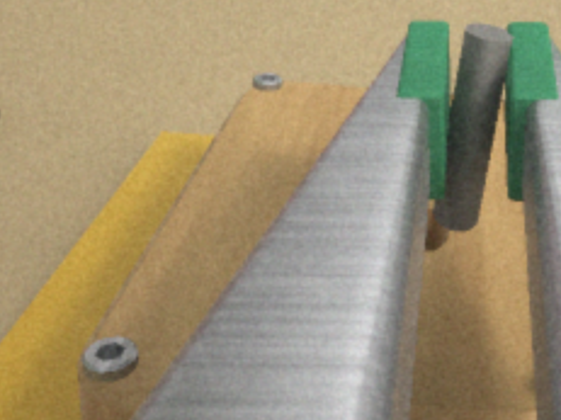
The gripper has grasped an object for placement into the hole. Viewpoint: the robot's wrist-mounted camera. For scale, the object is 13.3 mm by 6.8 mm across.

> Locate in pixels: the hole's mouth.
(426, 227)

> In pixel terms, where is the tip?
(455, 213)

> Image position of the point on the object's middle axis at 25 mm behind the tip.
(486, 47)

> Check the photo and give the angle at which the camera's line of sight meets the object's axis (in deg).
68°

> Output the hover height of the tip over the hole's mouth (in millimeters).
11.8 mm

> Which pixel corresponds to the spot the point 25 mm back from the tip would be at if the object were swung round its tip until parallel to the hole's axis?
(471, 52)

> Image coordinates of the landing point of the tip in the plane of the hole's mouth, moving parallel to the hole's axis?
(448, 281)

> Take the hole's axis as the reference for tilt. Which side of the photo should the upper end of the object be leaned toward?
The left.

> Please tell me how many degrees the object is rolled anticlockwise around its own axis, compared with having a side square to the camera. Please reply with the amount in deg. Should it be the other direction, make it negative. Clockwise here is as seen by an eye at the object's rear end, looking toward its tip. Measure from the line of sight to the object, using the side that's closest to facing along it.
+4

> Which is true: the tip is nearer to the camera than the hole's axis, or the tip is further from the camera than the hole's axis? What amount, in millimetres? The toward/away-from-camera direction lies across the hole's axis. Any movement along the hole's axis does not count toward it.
nearer, 14.7 mm

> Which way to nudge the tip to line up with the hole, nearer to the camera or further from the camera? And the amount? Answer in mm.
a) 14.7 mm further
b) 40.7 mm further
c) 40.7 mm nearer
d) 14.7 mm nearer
a

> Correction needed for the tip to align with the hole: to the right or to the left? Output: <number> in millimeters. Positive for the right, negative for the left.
-4.2

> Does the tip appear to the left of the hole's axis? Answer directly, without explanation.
no

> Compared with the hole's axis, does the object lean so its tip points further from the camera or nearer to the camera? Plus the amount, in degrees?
nearer, 9°
